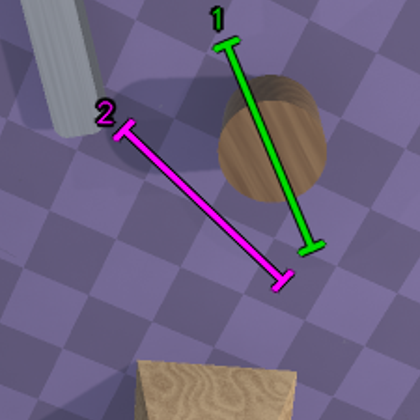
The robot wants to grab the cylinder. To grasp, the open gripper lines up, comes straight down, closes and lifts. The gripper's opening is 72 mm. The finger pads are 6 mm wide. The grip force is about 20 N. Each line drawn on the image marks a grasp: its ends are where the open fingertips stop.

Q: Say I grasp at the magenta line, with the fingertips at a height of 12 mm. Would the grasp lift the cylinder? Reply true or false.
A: false
